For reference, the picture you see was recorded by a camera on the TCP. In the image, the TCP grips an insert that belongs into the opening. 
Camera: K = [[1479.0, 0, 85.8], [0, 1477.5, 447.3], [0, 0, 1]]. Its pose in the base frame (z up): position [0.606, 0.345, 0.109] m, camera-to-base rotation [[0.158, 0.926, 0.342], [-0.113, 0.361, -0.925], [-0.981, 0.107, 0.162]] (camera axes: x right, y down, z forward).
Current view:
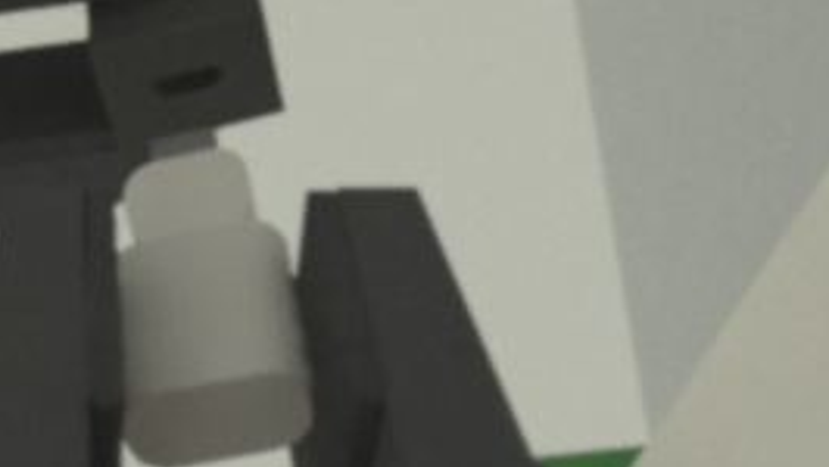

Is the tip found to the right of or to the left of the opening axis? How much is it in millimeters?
Left, 1.1 mm
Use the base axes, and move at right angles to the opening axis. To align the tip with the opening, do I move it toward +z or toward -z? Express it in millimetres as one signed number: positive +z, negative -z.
-1.1
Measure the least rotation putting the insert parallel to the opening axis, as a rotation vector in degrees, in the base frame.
[0, 0, 0]
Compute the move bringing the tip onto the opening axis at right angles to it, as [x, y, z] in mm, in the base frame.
[-0.9, 0.3, -1.1]
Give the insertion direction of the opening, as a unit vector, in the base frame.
[-0.38, -0.92, 0.06]
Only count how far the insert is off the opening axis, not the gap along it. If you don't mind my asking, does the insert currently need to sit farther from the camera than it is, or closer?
closer
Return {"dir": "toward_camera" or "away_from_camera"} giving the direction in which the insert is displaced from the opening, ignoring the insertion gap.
{"dir": "away_from_camera"}
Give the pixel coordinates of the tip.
[184, 139]
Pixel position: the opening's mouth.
[188, 83]
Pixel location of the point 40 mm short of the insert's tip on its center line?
[215, 412]
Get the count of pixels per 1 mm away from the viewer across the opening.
8.9
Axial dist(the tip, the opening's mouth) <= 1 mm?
No
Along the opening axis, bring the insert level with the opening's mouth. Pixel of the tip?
[178, 93]
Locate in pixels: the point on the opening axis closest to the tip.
[194, 128]
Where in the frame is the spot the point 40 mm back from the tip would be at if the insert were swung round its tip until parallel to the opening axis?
[215, 412]
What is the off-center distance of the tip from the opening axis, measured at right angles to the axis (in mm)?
1.5 mm
